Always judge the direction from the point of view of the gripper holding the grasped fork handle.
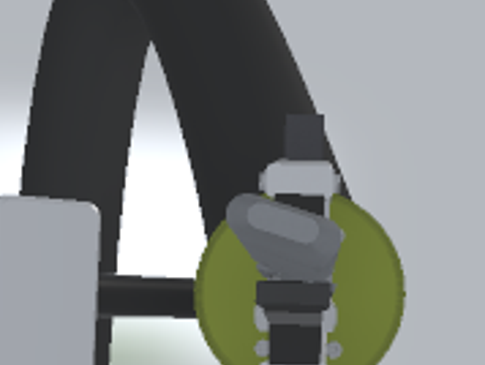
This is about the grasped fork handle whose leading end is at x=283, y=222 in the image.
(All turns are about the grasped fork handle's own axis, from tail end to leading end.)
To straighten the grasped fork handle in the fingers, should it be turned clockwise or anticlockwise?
clockwise
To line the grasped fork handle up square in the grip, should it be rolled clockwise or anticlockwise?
clockwise
